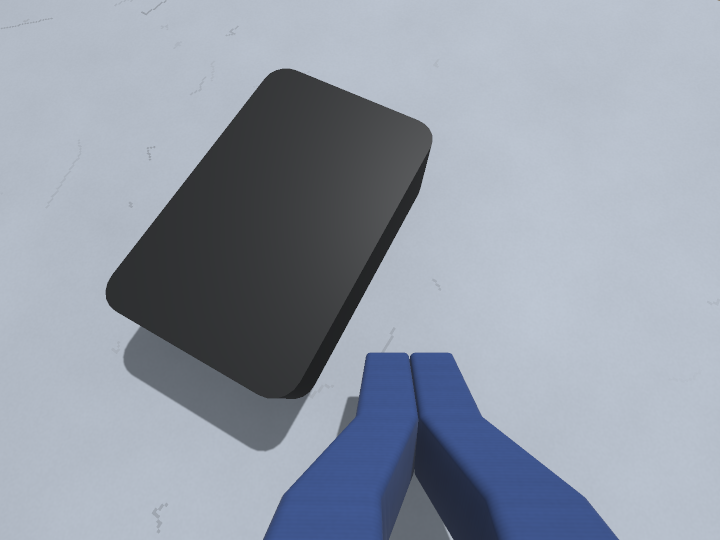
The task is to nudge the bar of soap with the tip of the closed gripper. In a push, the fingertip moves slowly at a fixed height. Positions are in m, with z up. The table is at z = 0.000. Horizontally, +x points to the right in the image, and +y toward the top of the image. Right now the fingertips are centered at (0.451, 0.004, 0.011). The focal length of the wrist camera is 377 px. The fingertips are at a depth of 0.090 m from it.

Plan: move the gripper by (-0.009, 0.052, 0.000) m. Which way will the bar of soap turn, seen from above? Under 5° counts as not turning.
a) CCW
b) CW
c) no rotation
a

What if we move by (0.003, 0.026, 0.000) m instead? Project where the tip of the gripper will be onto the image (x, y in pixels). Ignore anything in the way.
(413, 278)

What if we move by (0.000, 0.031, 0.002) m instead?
(403, 257)

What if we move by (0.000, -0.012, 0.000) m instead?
(409, 436)

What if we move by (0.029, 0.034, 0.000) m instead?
(511, 250)
